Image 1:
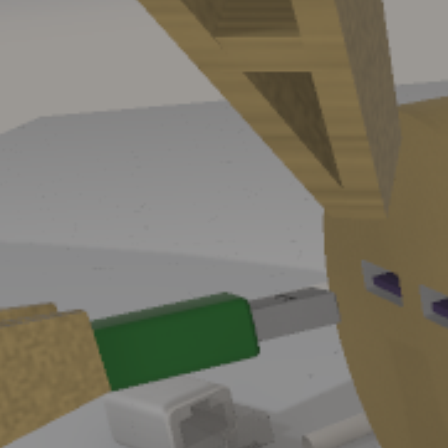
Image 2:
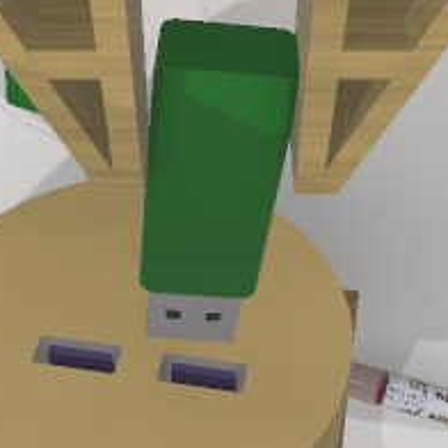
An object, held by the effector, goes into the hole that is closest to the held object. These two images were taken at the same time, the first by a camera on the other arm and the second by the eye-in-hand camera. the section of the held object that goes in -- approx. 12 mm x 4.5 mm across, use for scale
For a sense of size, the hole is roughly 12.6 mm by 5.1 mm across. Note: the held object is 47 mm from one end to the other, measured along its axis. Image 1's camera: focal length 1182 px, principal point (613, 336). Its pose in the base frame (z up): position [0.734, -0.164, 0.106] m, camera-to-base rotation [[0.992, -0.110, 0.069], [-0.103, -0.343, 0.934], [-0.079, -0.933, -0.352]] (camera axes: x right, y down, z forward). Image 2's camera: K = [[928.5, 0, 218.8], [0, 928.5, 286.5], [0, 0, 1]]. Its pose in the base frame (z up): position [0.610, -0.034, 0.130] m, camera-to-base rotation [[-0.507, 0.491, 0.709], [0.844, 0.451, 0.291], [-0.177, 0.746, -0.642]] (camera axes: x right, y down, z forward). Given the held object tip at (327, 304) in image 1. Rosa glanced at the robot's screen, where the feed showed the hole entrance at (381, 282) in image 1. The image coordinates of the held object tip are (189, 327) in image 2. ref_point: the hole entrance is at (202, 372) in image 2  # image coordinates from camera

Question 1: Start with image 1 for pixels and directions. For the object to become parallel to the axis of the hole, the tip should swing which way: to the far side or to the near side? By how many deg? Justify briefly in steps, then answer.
If it were straight, the object would be seen about 70° from end-on
It's seen about 76° from end-on
Its back end leans 76 - 70 = 6° to the far side, so its tip points to the near side
Answer: 6 deg to the far side

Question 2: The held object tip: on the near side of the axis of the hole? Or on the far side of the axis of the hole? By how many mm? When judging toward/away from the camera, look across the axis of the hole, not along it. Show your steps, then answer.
Image 1: tip at (327, 304), hole at (381, 282)
Image 2: tip at (189, 327), hole at (202, 372)
Let g be the gap along the axis, d the offset away from image 1's camera, and s the offset downward in image 1
s ≈ 0.9 mm
In image 1 it looks 8.3 mm out along the axis: 0.92 g + 0.39 d = 8.3
In image 2 it looks -1.5 mm across the axis (right is positive): 0.99 d - 0.11 s = -1.5
Solving: g = 9.6 mm, d = -1.4 mm
Answer: 1.4 mm to the near side

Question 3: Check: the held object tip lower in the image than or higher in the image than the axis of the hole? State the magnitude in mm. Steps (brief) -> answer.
Tip at (327, 304), hole at (381, 282)
Gap along the axis ≈ 9.6 mm
Pushed straight in, it lands at (387, 287)
Its miss has a component of 5.9 px toward the bottom of the picture
Scale that way ≈ 6.71 px/mm
Offset = 5.9 / 6.71 = 0.9 mm
Answer: 0.9 mm lower

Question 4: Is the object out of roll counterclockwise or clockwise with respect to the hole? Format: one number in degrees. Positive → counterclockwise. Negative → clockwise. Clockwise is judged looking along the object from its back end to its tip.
+10

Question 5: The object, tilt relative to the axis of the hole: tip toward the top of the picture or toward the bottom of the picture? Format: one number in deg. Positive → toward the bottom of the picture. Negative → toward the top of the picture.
+3
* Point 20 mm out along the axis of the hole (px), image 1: (253, 317)
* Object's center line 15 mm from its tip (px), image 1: (222, 327)
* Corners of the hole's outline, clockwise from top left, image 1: (360, 258), (398, 274), (403, 307), (365, 290)
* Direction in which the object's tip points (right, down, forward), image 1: [0.86, -0.23, 0.45]
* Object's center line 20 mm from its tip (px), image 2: (203, 229)
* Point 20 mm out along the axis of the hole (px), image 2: (199, 281)
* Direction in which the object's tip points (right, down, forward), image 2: [-0.11, 0.63, 0.77]
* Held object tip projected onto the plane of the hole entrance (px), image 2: (191, 368)
